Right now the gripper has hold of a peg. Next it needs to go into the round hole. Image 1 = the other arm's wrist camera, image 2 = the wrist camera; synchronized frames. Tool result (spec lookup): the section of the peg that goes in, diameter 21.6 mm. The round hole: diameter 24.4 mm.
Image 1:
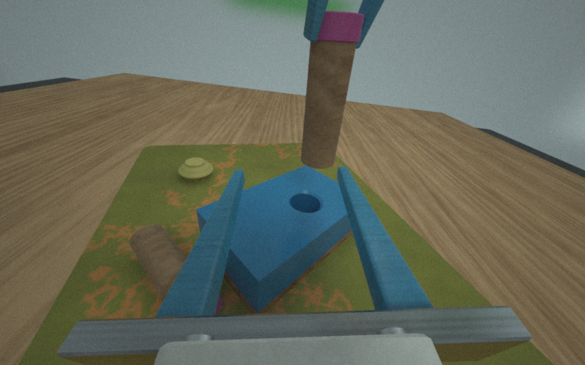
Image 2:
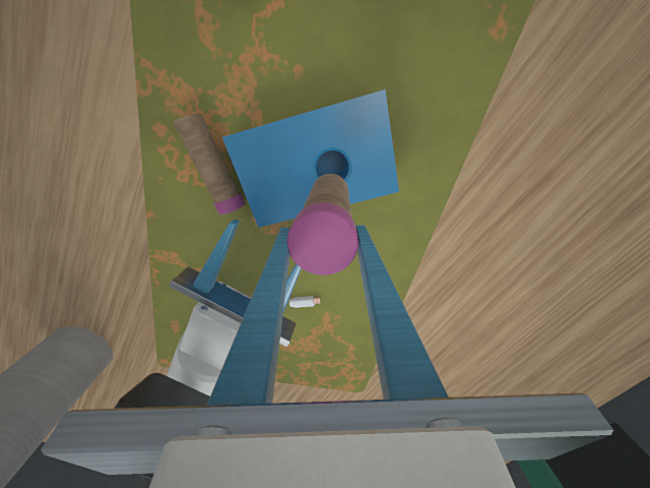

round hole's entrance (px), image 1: (305, 200)
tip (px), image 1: (317, 160)
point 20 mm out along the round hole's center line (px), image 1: (309, 179)
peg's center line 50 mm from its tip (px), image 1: (329, 74)
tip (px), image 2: (330, 192)
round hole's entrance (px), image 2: (332, 168)
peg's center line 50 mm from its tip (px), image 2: (325, 220)
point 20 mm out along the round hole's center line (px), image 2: (333, 173)
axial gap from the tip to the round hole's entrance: 40 mm
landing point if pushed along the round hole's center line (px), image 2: (328, 178)
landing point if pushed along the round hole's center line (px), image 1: (307, 207)
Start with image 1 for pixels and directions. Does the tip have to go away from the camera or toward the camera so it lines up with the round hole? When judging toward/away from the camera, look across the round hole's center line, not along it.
away
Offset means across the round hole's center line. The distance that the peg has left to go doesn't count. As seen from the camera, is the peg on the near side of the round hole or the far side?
near
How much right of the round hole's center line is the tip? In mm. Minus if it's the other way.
3
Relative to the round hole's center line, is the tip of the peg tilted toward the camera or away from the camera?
away
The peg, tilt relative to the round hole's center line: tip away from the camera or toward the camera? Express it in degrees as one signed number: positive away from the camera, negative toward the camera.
3
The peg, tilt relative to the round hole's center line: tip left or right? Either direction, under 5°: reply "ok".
ok
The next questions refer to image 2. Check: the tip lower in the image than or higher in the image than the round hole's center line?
lower
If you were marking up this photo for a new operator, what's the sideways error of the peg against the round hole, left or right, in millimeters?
Left, 3 mm
